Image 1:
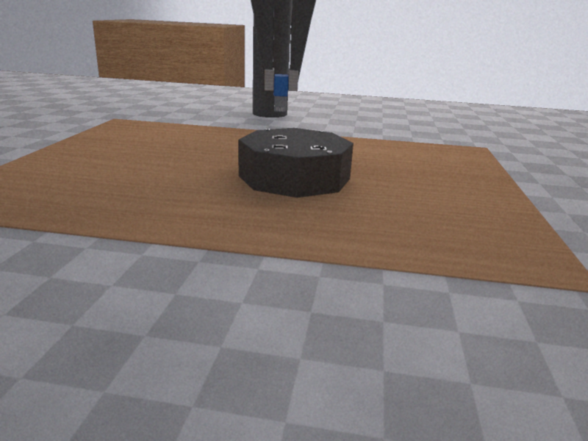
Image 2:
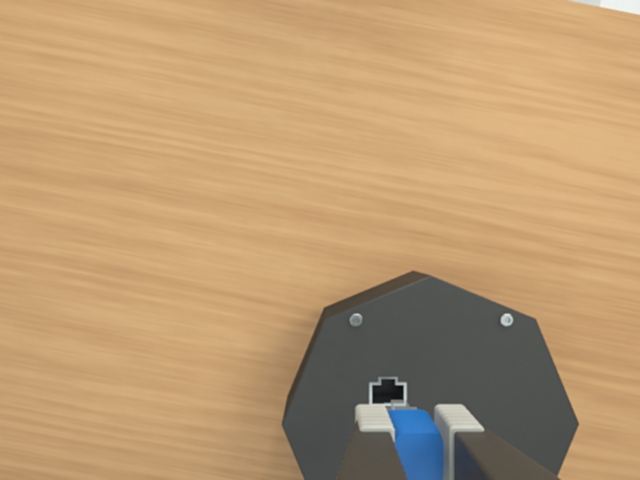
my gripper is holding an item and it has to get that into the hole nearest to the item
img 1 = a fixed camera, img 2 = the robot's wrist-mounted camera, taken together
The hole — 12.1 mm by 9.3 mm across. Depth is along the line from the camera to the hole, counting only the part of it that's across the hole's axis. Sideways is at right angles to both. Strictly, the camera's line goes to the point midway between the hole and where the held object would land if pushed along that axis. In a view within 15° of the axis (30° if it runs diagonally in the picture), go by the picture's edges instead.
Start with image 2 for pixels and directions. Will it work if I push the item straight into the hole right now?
Yes. It's lined up and straight, so slide it straight in.
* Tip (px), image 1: (280, 111)
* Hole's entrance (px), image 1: (279, 137)
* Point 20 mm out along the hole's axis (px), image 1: (280, 117)
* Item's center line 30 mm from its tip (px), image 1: (281, 79)
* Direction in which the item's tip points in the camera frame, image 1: [-0.05, 0.91, 0.41]
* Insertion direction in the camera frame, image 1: [-0.04, 0.91, 0.41]
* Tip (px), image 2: (398, 416)
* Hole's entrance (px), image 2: (388, 394)
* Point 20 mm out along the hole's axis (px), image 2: (395, 411)
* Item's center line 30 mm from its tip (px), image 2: (416, 453)
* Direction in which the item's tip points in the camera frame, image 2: [-0.02, -0.01, 1.00]
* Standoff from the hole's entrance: 0.0259 m
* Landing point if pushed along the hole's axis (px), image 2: (387, 394)
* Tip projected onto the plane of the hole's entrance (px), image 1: (279, 137)
